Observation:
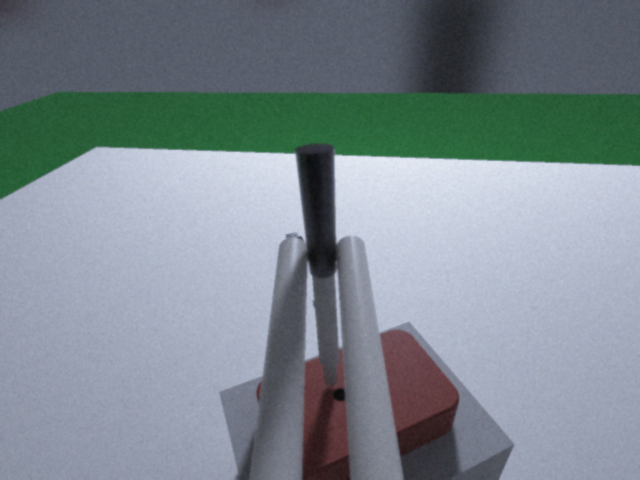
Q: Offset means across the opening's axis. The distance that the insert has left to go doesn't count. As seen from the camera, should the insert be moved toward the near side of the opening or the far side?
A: near
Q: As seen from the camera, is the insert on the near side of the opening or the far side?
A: far
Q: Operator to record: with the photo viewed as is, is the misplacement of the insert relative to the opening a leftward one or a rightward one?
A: Leftward
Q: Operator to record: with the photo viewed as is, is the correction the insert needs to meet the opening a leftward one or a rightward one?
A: Rightward
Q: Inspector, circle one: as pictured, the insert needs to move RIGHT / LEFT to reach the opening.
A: Right
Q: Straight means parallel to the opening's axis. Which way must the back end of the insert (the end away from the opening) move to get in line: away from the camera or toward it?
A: Toward it
